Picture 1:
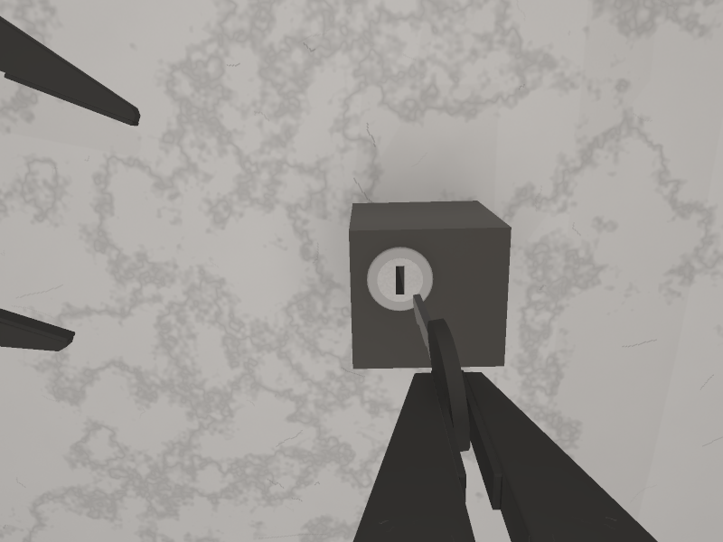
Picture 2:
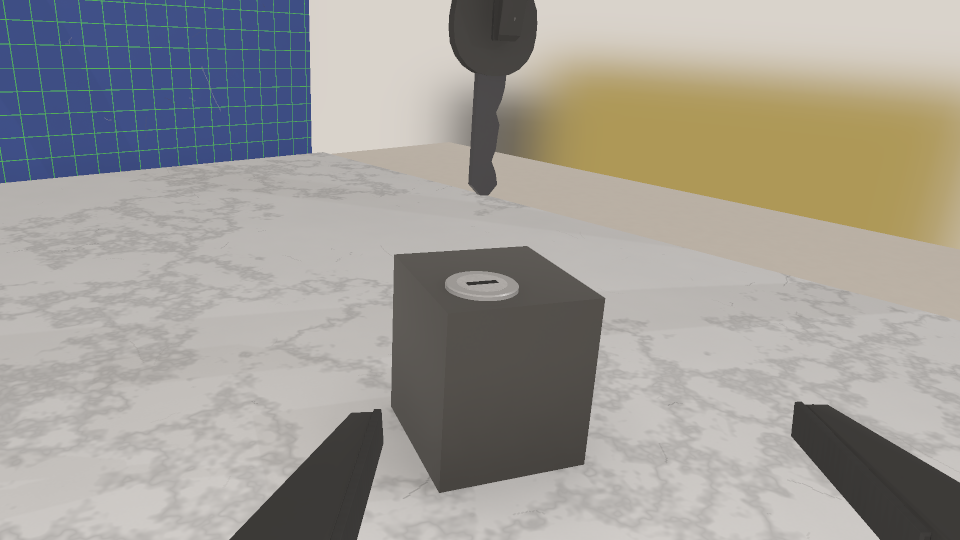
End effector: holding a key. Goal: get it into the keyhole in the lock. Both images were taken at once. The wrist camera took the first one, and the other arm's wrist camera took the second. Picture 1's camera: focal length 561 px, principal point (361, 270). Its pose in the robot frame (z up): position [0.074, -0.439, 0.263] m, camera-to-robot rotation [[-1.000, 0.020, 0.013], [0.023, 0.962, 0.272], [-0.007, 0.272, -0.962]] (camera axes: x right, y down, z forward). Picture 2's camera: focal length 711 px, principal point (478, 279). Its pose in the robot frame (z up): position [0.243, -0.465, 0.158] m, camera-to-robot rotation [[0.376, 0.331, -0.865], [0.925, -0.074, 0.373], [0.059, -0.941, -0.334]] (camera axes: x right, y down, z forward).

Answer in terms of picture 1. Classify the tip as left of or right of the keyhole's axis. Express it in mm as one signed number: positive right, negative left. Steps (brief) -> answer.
Tip at (416, 305), keyhole at (400, 280)
Gap along the axis ≈ 25.5 mm
Pushed straight in, it lands at (410, 279)
Its miss has a component of 9.9 px right
Scale that way ≈ 3.07 px/mm
Offset = 9.9 / 3.07 = 3.2 mm
Answer: 3.2
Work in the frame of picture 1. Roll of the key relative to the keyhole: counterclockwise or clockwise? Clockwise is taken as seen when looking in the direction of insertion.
counterclockwise
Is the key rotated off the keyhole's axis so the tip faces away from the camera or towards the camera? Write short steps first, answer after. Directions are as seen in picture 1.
Tip at (416, 305)
50 mm back along its center line: (451, 394)
If it were straight, that would be at (439, 389)
The difference has a component of 7.9 px away from the camera
At about 4.56 px/mm, that's 7.9 / 4.56 = 1.7 mm
Its tail end leans asin(1.7 / 50) = 2° that way, so its tip points towards the camera
Answer: towards
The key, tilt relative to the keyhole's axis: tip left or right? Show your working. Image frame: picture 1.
Tip at (416, 305)
50 mm back along its center line: (451, 394)
If it were straight, that would be at (439, 389)
The difference has a component of 11.0 px right
At about 5.09 px/mm, that's 11.0 / 5.09 = 2.2 mm
Its tail end leans asin(2.2 / 50) = 3° that way, so its tip points left
Answer: left
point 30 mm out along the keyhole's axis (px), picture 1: (406, 311)
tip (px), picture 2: (482, 194)
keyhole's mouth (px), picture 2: (482, 282)
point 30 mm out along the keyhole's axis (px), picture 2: (488, 181)
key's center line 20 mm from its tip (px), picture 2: (487, 123)
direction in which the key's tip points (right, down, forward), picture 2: [-0.06, 0.96, 0.28]
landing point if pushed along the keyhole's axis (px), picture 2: (477, 279)
